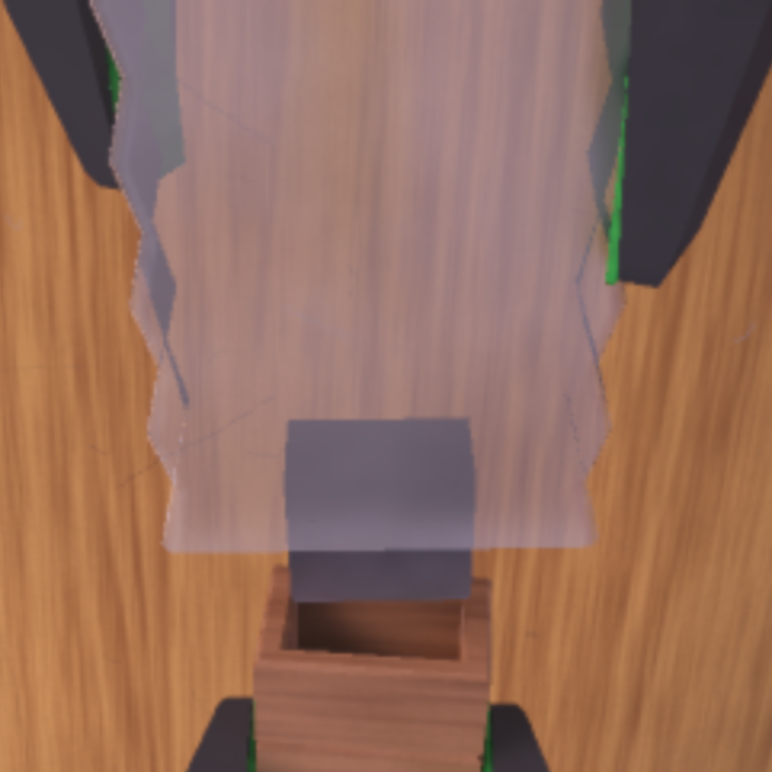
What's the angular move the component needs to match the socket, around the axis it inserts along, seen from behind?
4.3 degrees clockwise

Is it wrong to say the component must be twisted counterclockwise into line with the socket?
Yes

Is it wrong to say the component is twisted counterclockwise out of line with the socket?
No

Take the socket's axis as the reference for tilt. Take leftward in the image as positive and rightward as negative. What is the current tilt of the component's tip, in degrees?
-2.6°

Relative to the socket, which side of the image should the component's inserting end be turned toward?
Left

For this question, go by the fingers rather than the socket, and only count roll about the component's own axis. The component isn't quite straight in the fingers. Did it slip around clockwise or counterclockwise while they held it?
It slipped around counterclockwise, 25.8 degrees.

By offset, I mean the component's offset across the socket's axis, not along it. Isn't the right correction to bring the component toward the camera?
No

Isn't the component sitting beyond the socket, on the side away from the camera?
No
